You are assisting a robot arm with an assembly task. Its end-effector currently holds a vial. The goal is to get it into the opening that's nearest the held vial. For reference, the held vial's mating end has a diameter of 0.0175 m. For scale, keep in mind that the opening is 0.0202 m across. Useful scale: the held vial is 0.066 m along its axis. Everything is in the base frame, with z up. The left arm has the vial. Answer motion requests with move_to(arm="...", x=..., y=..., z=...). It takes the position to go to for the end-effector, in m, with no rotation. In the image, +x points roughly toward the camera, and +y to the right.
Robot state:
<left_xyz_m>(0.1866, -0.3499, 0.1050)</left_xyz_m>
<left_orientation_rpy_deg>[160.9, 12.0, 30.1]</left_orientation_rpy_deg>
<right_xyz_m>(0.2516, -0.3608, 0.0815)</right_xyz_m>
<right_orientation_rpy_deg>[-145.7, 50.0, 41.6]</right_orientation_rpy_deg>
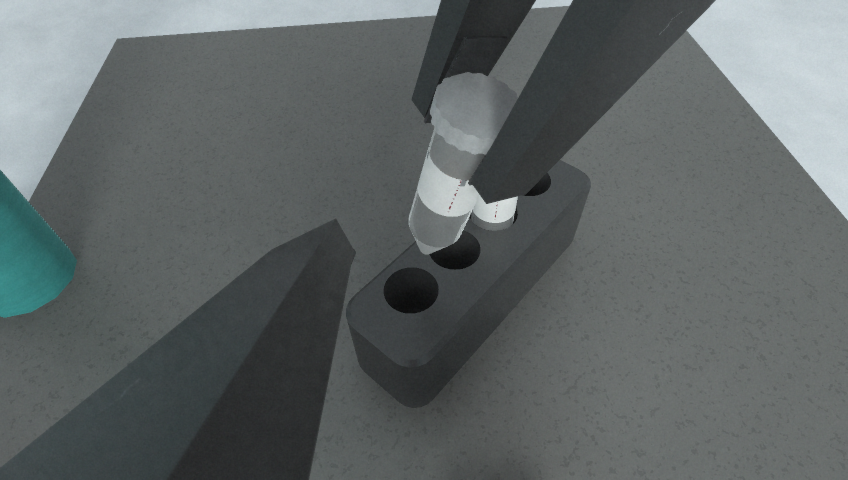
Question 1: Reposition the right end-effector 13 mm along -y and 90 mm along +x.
move_to(arm="right", x=0.3416, y=-0.3738, z=0.0815)
